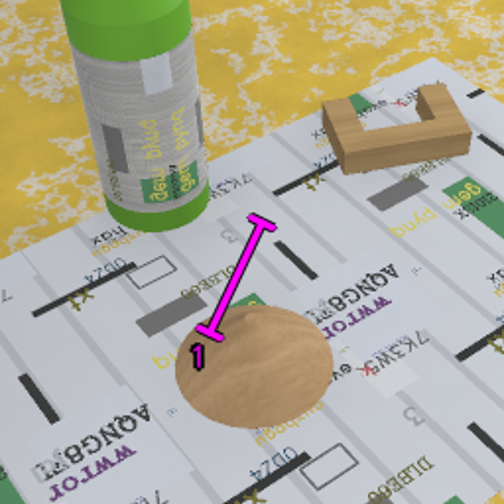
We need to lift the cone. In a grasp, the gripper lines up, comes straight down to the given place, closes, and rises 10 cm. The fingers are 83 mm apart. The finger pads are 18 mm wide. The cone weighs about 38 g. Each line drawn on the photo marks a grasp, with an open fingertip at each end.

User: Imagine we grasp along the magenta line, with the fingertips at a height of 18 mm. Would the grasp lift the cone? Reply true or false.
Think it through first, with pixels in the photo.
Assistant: Open fingertips: [209, 332] and [262, 222]
Way in: a finger hits the cone at [224, 328].
Answer: false
